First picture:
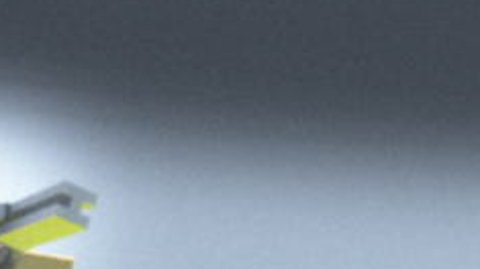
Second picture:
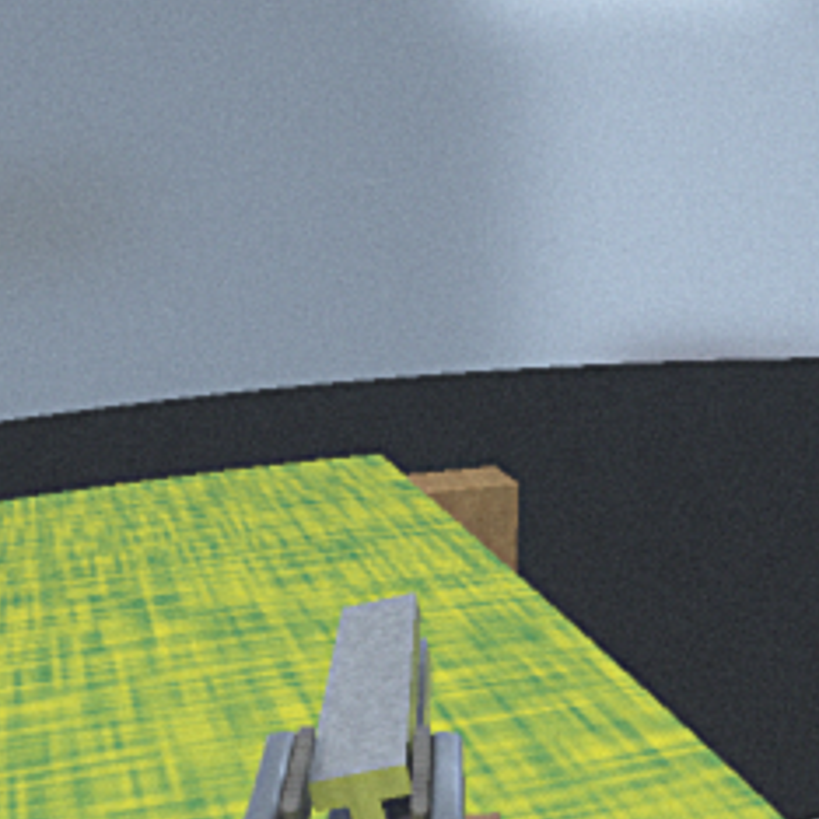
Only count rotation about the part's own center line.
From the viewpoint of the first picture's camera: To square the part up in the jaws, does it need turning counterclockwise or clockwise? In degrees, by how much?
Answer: 12.6° counterclockwise

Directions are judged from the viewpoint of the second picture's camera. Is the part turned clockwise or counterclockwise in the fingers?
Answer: Counterclockwise
